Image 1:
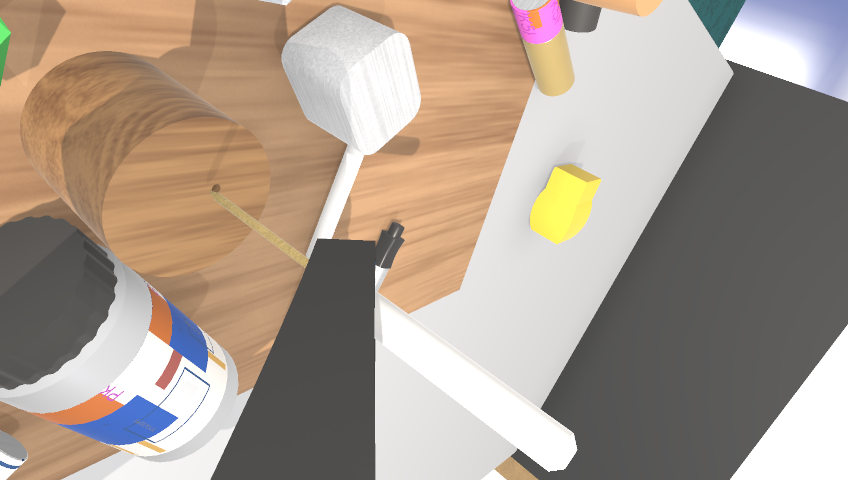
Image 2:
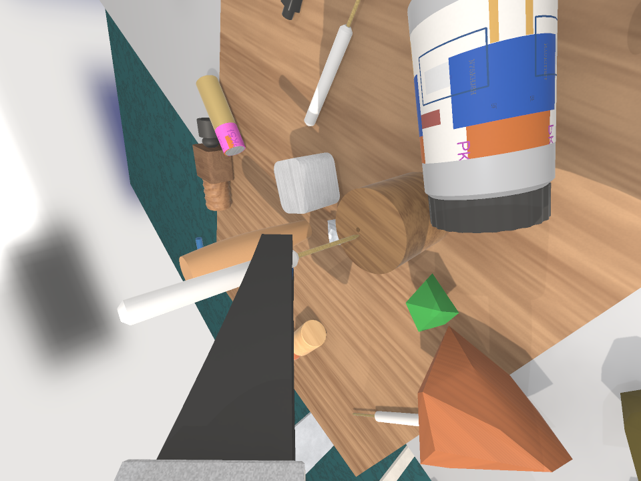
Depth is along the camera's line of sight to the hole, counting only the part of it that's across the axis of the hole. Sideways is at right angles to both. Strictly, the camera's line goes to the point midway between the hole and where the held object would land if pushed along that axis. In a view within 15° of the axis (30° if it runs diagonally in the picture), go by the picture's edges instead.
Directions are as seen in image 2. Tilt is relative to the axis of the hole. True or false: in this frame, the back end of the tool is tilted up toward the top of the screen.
True
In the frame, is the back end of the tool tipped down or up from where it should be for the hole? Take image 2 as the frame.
up
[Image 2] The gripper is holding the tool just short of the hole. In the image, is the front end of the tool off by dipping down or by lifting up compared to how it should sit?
down
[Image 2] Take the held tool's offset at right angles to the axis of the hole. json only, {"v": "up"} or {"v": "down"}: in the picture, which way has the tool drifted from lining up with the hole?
{"v": "down"}
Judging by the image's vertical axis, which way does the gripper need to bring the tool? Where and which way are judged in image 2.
Up
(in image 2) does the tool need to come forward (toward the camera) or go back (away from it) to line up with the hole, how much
back, 1 mm
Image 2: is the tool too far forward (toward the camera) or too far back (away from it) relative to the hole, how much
too far forward, 1 mm
